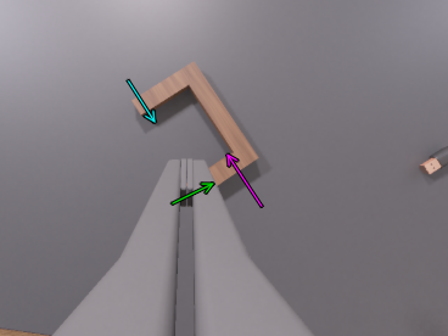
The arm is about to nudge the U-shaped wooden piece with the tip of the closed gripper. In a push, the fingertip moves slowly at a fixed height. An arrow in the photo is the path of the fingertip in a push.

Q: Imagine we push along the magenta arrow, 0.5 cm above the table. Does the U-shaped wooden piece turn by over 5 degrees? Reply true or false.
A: false
